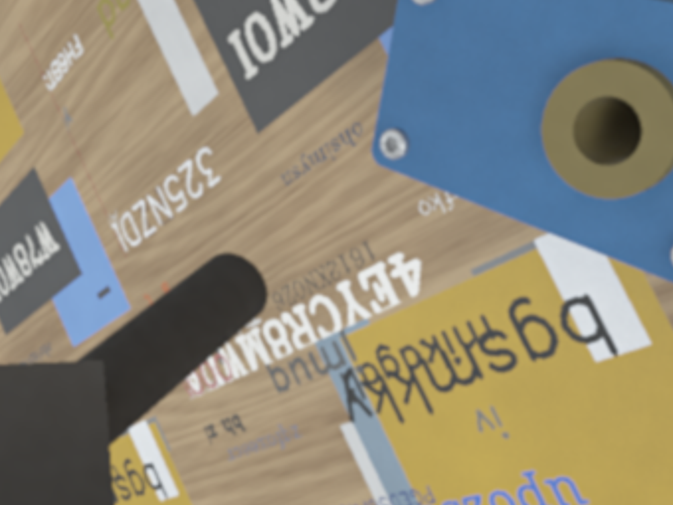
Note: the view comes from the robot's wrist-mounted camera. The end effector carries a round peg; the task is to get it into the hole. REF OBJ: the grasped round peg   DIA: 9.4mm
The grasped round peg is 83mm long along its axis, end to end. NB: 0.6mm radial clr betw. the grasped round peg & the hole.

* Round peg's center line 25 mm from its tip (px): [120, 380]
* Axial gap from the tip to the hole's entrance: 71.4 mm

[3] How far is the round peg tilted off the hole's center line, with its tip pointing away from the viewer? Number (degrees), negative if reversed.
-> +12

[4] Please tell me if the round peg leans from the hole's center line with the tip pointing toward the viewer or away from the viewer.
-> Away

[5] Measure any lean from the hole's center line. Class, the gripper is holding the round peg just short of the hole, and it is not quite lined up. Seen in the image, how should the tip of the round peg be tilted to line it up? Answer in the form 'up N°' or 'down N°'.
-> down 12°

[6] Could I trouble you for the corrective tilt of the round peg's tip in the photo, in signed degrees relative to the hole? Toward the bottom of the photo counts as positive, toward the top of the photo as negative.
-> +12°
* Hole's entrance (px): [606, 131]
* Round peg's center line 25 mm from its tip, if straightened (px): [74, 346]
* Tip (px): [234, 286]
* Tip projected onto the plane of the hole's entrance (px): [565, 163]

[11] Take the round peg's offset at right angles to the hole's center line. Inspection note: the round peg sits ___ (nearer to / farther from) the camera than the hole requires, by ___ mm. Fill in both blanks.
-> Farther from, 7.9 mm

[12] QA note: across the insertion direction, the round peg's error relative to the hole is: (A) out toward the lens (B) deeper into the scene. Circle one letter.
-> B
